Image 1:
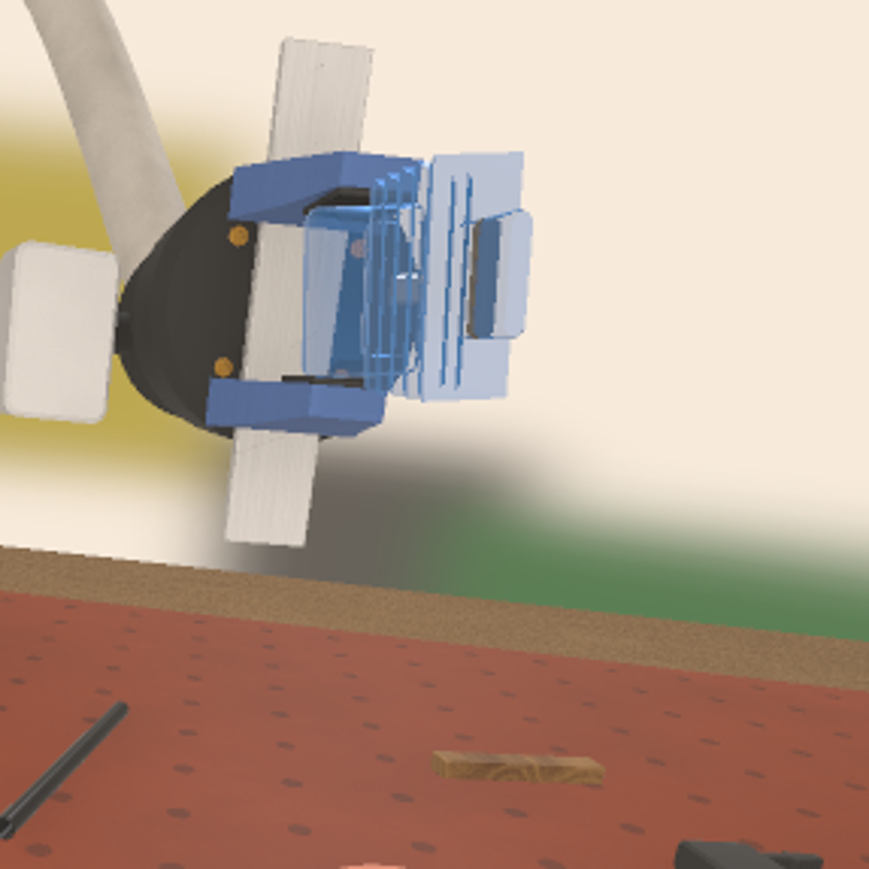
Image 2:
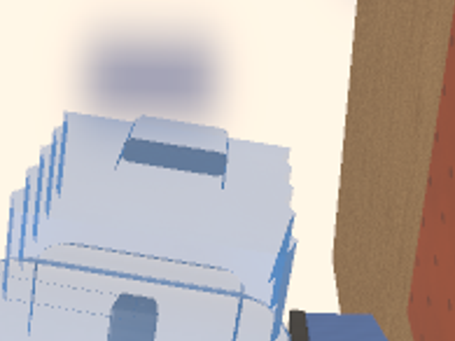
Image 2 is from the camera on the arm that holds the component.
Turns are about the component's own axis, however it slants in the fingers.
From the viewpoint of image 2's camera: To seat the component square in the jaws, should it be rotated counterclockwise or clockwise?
counterclockwise

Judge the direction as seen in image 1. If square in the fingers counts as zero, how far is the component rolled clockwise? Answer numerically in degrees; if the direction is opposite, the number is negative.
-8

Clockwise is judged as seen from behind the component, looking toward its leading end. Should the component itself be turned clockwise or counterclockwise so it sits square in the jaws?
counterclockwise
